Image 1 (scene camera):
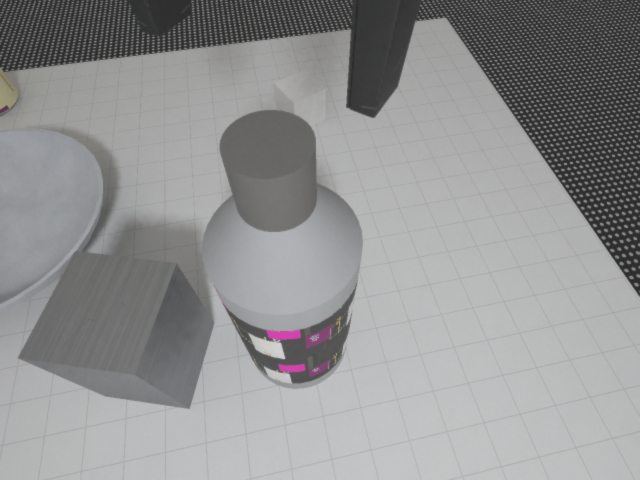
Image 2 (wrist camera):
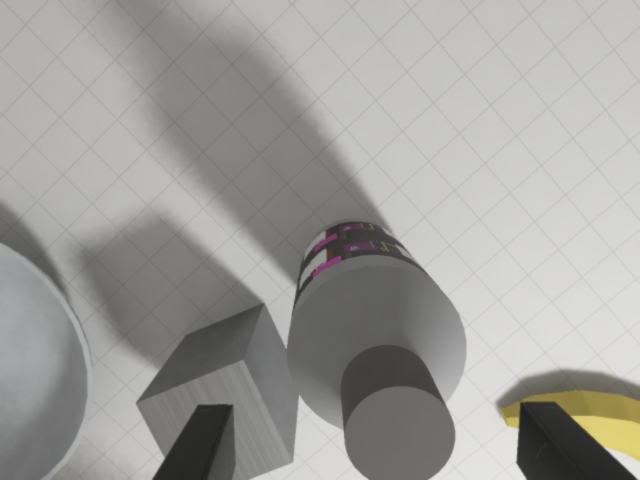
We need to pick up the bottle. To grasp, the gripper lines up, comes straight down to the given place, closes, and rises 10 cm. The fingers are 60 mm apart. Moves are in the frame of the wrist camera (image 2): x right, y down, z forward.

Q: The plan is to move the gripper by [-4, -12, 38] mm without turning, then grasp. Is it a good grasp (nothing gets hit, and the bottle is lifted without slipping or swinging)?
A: No

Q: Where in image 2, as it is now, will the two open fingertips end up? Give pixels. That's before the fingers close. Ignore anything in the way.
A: [242, 340] and [449, 338]

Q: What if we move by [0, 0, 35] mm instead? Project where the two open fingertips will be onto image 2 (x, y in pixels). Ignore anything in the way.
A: [256, 386] and [468, 384]

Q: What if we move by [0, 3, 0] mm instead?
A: [234, 451] and [517, 448]

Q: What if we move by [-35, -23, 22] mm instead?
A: [112, 311] and [346, 309]
